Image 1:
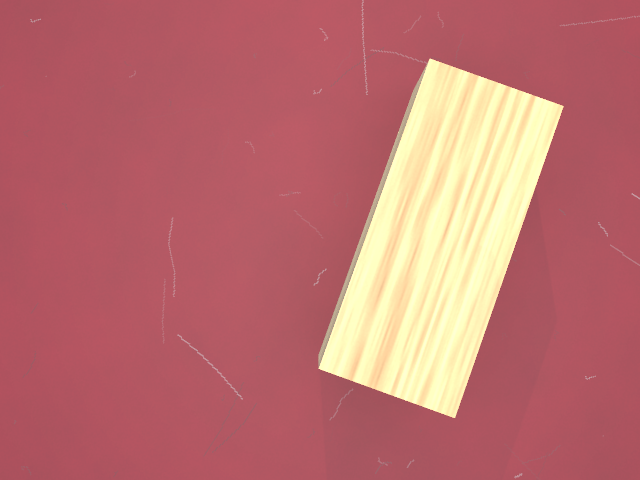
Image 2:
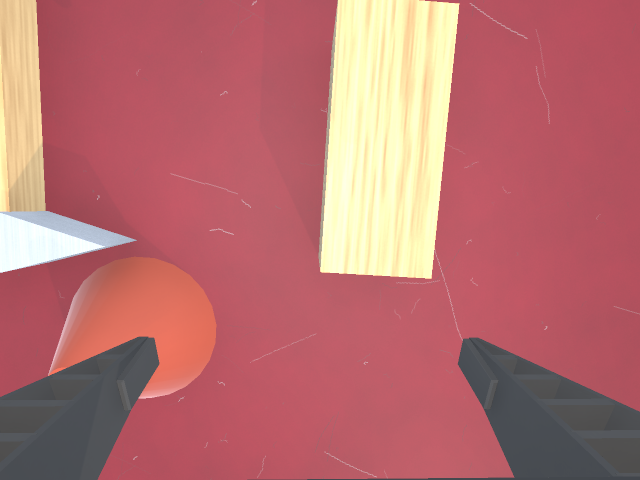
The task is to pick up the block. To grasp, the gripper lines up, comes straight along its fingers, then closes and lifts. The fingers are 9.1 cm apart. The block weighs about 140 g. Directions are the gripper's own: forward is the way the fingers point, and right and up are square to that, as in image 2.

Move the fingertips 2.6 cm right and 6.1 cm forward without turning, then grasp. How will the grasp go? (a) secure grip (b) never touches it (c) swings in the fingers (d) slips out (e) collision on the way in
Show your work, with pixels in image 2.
Open fingertips: [269, 263] and [458, 264]
Their height above the table: 2.8 cm
Way in: clear.
The fingers overlap it by 1.5 cm from their tips.
Width at the pads: 4.8 cm
Once gripped, the pads press on it head-on.
Weight: about 140 g
Center of mass: [377, 151]
The pads can hold that.
Answer: a

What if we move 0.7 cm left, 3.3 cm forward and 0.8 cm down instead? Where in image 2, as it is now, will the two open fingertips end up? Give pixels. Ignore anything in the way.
[181, 310] and [406, 311]

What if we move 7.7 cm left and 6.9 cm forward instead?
[62, 254] and [247, 256]

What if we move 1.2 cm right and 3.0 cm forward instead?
[223, 297] and [457, 298]

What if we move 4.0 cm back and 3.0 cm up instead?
[6, 365] and [600, 365]

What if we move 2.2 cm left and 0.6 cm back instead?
[69, 364] and [393, 364]

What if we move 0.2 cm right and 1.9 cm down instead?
[173, 398] and [455, 398]

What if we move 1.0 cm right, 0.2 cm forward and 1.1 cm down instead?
[197, 374] and [480, 374]
